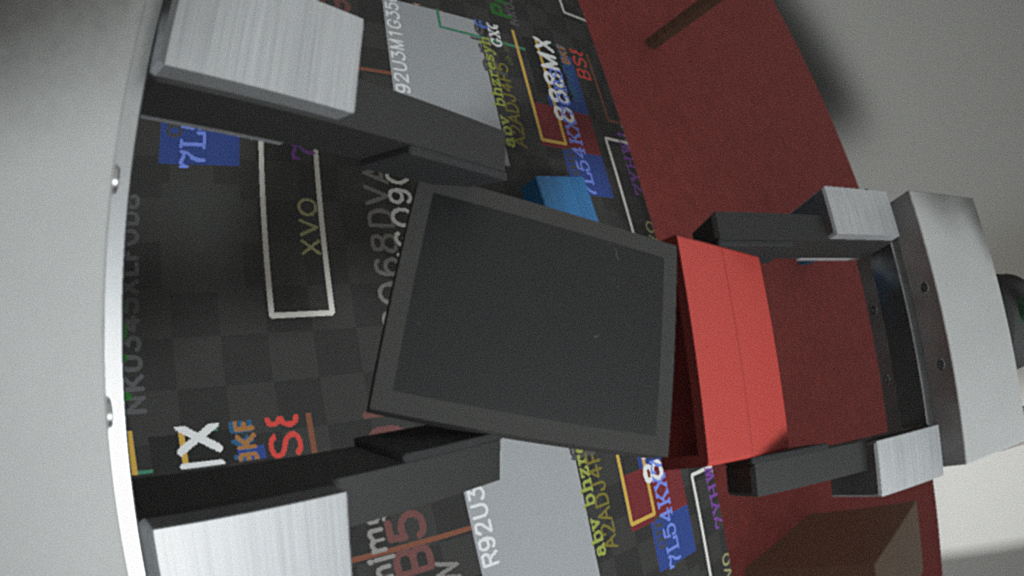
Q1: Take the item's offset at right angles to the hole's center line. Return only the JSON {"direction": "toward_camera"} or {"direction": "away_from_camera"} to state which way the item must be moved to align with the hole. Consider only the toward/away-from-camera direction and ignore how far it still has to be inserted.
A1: {"direction": "away_from_camera"}
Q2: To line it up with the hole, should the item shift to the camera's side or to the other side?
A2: the other side
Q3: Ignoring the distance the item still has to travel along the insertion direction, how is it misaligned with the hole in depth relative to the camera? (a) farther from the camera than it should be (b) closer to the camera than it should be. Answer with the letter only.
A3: b
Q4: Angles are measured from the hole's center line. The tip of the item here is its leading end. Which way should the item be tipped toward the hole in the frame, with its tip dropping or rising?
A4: rising
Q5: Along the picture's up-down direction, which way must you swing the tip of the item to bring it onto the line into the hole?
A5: Upward
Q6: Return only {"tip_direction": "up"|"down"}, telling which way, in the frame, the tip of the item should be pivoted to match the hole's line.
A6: {"tip_direction": "up"}
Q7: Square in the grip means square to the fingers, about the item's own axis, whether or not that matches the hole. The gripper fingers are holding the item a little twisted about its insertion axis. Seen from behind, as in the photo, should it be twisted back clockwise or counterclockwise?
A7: Clockwise
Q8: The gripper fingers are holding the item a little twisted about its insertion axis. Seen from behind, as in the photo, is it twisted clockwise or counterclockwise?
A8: Counterclockwise
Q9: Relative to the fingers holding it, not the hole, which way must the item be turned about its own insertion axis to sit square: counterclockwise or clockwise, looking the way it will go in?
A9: Clockwise
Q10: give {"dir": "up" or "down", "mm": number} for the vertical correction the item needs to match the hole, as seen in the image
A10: {"dir": "down", "mm": 0.8}
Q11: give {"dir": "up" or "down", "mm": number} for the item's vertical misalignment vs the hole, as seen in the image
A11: {"dir": "up", "mm": 0.8}
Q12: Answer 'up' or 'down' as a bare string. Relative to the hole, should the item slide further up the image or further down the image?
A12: down
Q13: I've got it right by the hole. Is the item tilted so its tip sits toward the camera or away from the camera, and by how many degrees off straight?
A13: Tip toward the camera, 16°
